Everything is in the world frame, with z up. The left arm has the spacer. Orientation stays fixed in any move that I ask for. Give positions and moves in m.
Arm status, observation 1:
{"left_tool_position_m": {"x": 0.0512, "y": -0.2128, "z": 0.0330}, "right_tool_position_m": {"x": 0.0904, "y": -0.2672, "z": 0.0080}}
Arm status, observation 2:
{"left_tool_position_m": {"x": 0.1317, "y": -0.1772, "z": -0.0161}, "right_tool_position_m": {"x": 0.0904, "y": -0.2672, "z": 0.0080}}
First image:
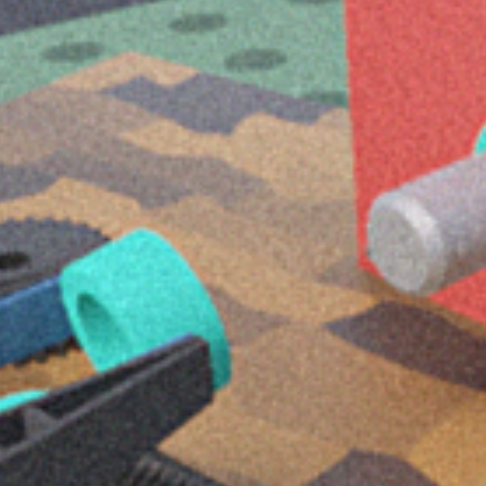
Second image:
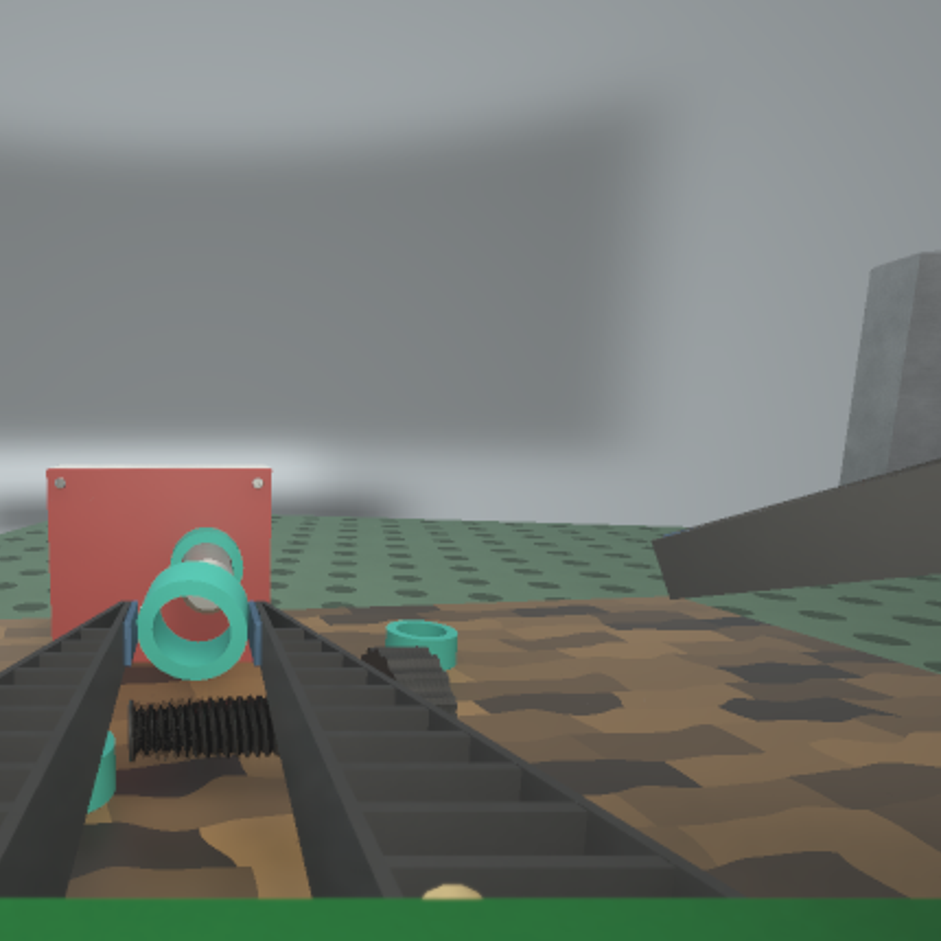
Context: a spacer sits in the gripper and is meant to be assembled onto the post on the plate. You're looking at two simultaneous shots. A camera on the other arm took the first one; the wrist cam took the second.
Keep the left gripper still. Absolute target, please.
{"x": 0.1317, "y": -0.1772, "z": -0.0161}
